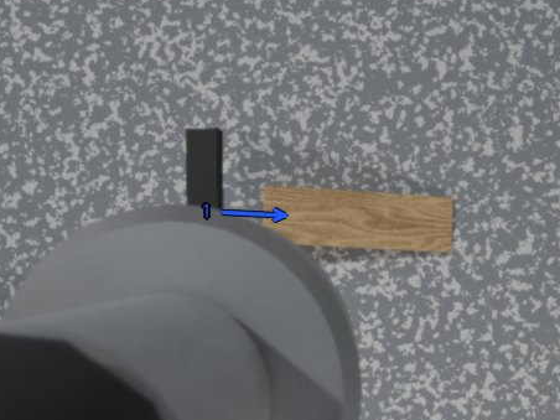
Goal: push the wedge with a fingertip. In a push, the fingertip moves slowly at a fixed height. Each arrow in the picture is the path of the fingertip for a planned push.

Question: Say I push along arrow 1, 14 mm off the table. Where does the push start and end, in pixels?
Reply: From (223, 212) to (284, 215)

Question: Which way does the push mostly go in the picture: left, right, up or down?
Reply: right

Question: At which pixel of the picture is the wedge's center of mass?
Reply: (335, 218)

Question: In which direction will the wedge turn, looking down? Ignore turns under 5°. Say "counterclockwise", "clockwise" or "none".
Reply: none
